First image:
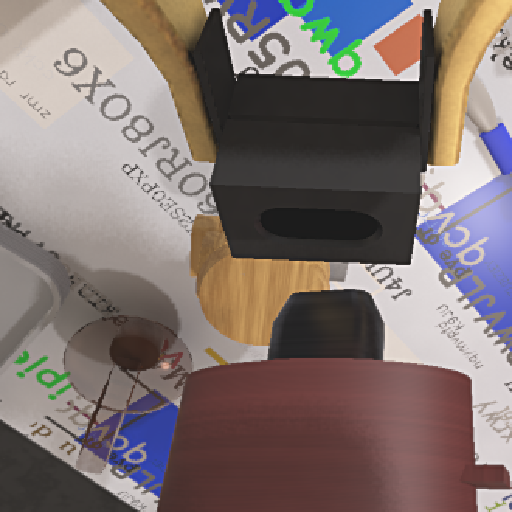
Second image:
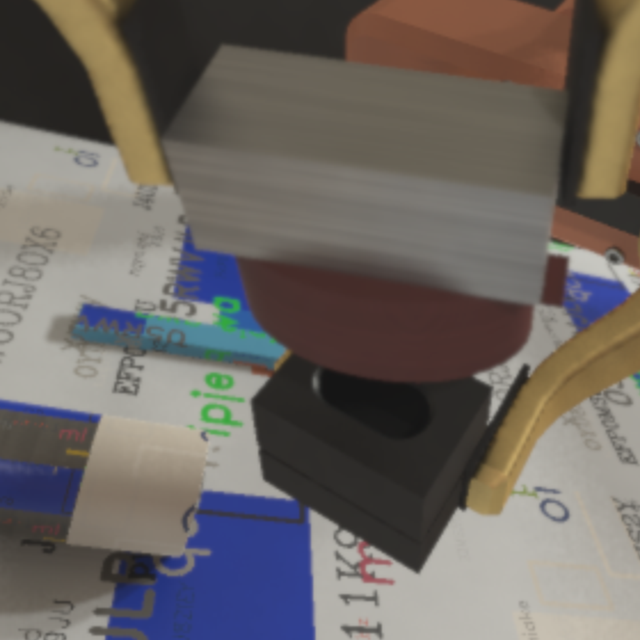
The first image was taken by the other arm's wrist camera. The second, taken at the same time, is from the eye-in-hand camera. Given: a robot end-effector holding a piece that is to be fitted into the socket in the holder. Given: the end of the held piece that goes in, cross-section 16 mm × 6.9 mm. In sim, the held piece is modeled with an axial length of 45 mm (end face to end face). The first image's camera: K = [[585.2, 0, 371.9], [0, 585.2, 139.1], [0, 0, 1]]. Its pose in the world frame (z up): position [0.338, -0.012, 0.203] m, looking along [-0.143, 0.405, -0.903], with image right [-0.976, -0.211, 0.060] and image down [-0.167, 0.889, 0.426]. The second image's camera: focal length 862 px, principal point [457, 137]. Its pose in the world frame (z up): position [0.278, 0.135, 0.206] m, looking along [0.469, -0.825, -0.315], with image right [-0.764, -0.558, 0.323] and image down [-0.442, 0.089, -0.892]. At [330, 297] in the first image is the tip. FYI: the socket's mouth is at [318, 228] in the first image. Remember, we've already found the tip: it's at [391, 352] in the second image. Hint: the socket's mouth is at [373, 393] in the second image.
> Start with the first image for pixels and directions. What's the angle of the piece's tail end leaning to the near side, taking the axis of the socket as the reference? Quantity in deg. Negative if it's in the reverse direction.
-5
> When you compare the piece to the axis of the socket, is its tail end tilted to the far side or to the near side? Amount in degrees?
far side, 5°
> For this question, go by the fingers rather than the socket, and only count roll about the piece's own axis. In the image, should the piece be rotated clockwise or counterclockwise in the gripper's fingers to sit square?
counterclockwise
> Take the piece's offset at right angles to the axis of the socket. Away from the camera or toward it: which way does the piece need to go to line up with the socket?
away
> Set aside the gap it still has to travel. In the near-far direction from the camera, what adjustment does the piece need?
Move it farther from the camera.
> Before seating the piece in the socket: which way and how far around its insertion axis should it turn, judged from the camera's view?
clockwise 18°
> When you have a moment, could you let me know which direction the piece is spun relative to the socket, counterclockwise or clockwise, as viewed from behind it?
Counterclockwise
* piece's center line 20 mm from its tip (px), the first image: [316, 456]
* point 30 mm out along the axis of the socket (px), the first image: [295, 441]
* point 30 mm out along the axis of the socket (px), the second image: [373, 257]
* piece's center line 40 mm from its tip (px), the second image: [375, 151]
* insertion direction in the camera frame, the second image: [-0.06, 0.77, 0.63]
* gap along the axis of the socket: 11.4 mm
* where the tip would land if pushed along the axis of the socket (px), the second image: [390, 399]
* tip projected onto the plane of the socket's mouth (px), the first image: [336, 227]
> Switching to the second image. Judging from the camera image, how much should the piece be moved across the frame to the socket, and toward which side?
2.6 mm toward the left
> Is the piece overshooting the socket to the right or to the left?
right
